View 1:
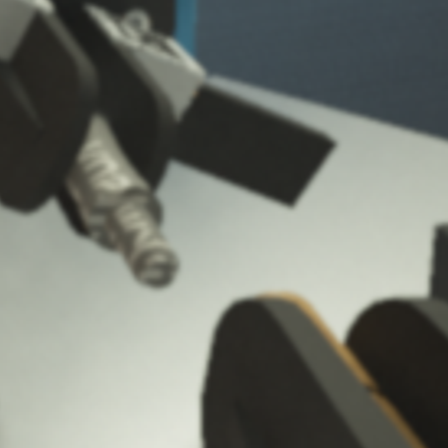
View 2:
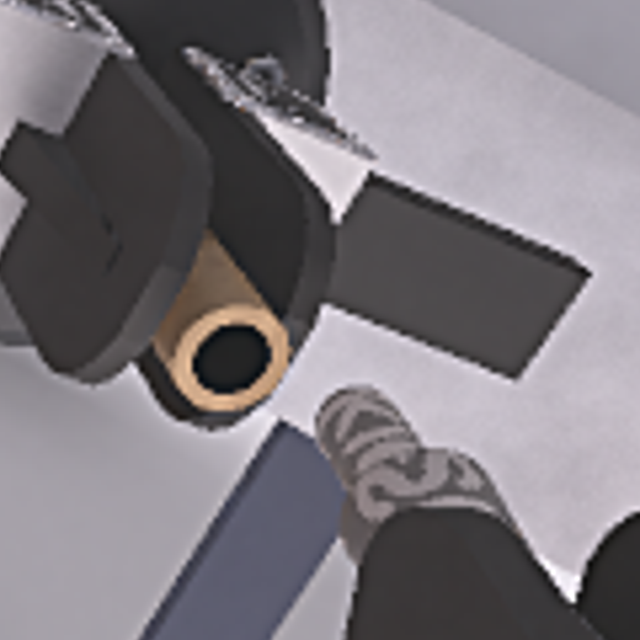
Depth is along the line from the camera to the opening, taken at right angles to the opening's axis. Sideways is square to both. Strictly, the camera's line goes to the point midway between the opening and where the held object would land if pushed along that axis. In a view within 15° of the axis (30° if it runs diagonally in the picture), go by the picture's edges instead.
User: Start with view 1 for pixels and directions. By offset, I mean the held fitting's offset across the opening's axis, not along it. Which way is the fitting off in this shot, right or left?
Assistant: It's off to the left.
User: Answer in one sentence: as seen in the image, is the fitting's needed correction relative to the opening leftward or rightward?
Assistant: Its needed correction is rightward.
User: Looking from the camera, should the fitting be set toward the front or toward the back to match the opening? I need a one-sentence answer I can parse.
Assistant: It should be set toward the front.
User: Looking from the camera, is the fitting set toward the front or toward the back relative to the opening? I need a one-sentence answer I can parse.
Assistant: It is set toward the back.
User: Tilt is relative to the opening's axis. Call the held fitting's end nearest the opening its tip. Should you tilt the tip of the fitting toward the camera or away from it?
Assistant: toward
